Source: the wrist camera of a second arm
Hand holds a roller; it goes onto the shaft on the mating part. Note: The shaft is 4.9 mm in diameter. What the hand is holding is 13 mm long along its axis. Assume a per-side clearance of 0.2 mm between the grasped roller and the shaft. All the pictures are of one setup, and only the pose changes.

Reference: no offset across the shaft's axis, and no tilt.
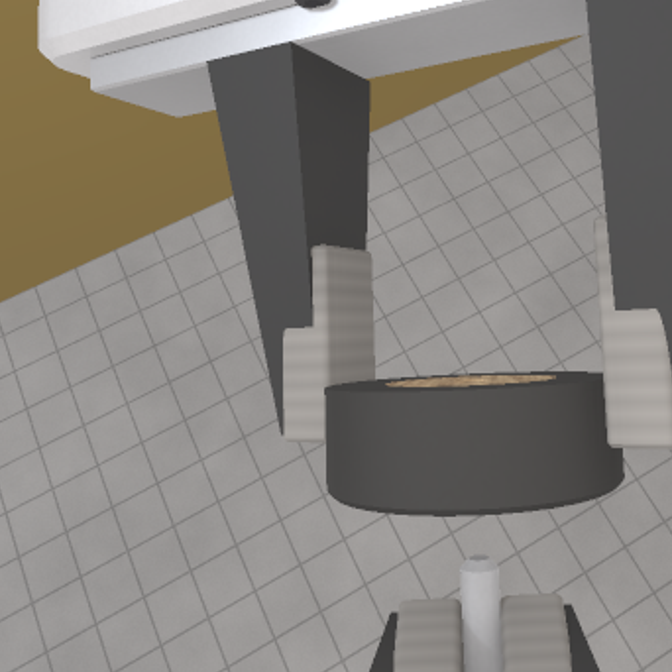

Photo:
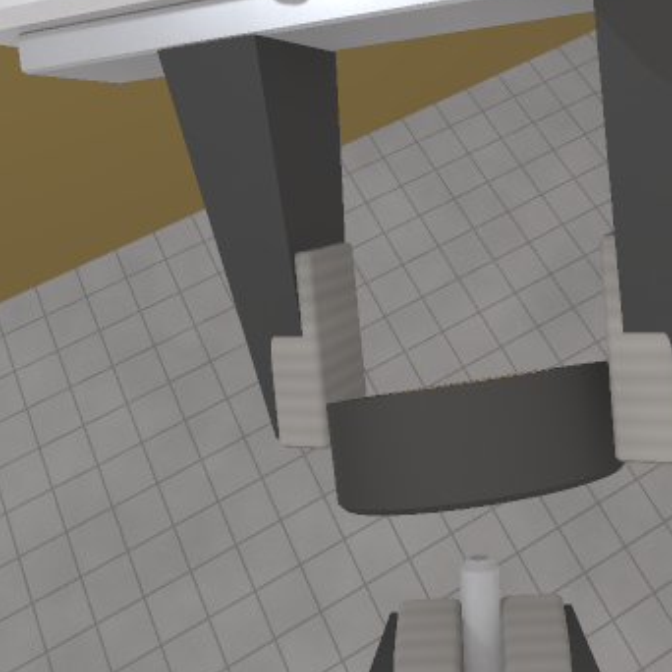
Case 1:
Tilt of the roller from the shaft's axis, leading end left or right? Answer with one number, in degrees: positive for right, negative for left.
6.2

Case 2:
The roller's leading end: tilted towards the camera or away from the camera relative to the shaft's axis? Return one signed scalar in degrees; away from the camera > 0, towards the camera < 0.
-2.6
